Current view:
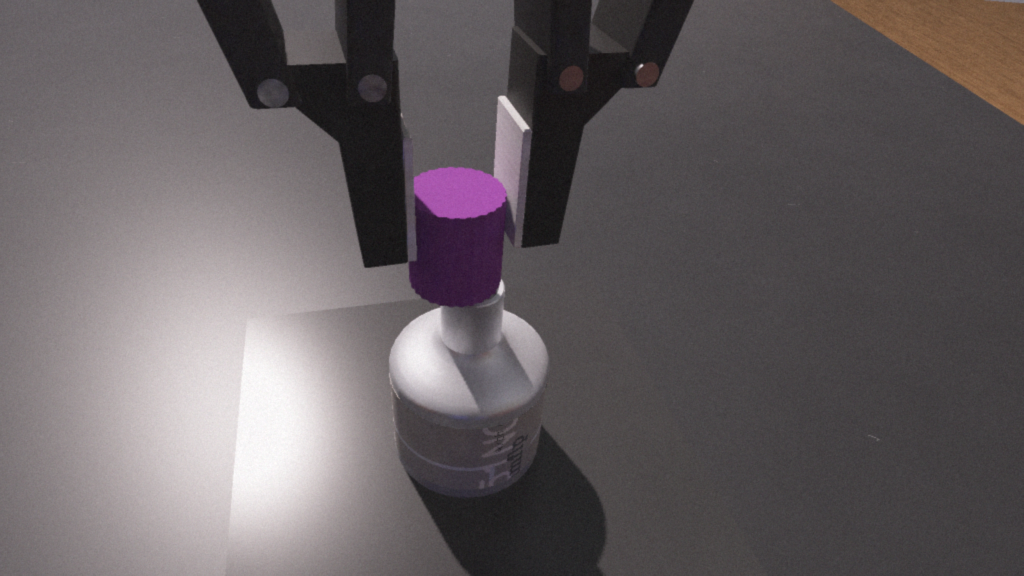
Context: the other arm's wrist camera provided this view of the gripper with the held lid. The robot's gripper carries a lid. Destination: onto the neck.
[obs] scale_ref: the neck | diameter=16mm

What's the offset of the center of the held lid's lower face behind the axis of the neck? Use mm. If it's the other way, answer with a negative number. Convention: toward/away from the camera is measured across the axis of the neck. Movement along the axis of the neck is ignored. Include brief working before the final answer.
Leading end at (455, 277), neck at (472, 285)
Gap along the axis ≈ 6.4 mm
Pushed straight on, it lands at (455, 298)
Its miss has a component of 13.2 px toward the viewer
Scale that way ≈ 2.6 px/mm
Offset = 13.2 / 2.6 = 5.1 mm
So: -5.1
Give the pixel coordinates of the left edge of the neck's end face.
(440, 285)
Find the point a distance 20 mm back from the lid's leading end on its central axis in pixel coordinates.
(456, 203)
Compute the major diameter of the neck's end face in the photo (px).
64 px
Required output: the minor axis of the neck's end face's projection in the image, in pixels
40 px
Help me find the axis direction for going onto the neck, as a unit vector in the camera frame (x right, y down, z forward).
[-0.07, 0.78, 0.63]
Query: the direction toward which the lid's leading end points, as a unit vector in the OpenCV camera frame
[-0.07, 0.78, 0.63]
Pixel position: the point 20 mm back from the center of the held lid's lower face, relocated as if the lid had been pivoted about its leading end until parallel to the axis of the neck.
(456, 203)
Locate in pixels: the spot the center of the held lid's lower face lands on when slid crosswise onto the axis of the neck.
(473, 265)
